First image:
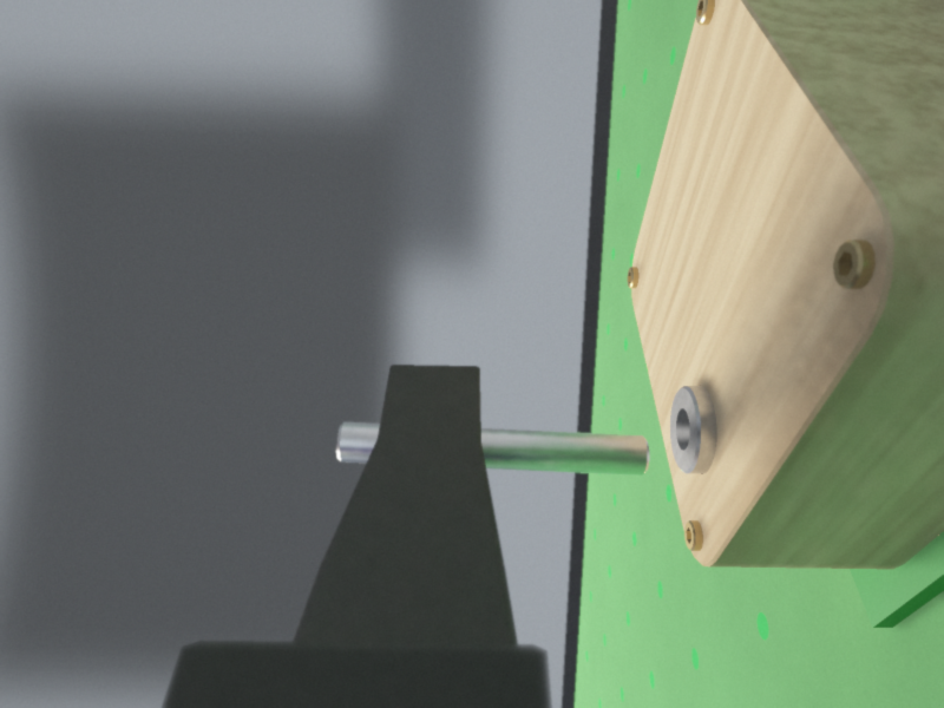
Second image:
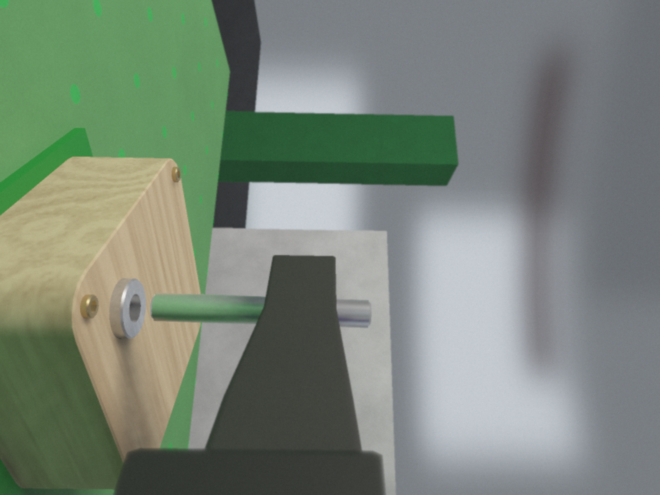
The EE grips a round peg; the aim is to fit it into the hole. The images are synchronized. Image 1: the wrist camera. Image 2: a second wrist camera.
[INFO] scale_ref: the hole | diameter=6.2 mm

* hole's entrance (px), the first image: x=682, y=429
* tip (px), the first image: x=644, y=455
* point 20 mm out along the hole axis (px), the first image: x=547, y=427
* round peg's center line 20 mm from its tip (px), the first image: x=510, y=449
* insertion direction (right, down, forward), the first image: [1.00, 0.02, 0.01]
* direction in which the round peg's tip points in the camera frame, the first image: [1.00, 0.05, 0.03]
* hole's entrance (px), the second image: x=135, y=308
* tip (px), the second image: x=154, y=306
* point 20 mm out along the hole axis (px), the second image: x=228, y=309
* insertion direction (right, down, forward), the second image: [-1.00, -0.02, -0.01]
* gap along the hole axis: 5.5 mm
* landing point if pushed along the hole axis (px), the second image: x=127, y=306
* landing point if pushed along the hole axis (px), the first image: x=681, y=456

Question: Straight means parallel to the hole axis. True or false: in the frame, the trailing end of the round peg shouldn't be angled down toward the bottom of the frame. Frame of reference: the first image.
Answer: False

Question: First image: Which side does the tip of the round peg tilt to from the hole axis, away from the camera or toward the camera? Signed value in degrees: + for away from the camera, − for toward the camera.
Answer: 1.2

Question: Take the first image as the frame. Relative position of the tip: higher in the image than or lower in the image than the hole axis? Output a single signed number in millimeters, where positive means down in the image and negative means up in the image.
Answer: 4.0

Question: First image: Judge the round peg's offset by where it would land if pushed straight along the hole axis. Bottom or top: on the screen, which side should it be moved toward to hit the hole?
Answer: top

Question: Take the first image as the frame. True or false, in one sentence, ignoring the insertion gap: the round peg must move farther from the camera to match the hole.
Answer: False, it must not move farther from the camera.
